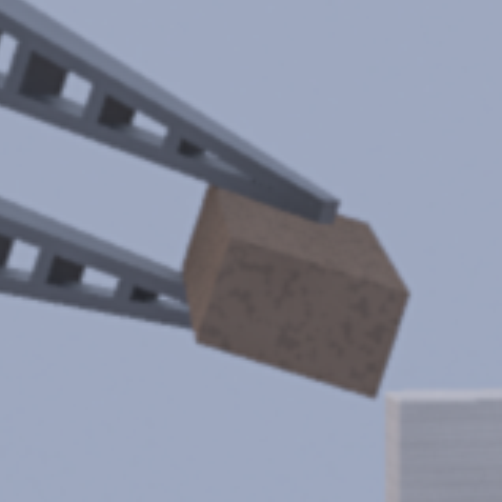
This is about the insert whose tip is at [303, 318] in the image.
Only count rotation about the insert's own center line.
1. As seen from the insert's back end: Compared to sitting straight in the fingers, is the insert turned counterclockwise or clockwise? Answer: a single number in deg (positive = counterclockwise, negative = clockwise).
0
